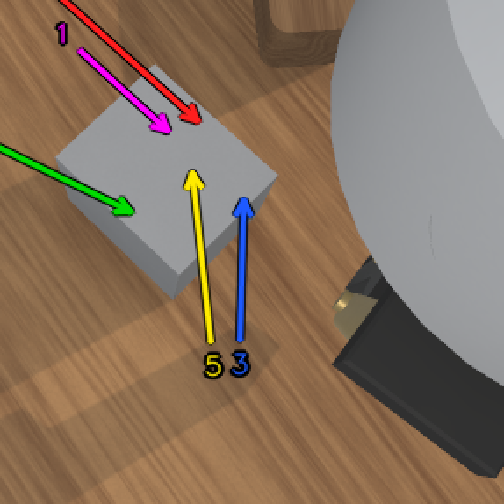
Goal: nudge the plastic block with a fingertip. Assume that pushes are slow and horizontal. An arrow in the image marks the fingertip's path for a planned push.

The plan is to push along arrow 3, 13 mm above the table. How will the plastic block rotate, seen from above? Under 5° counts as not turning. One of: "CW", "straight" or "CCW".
CCW
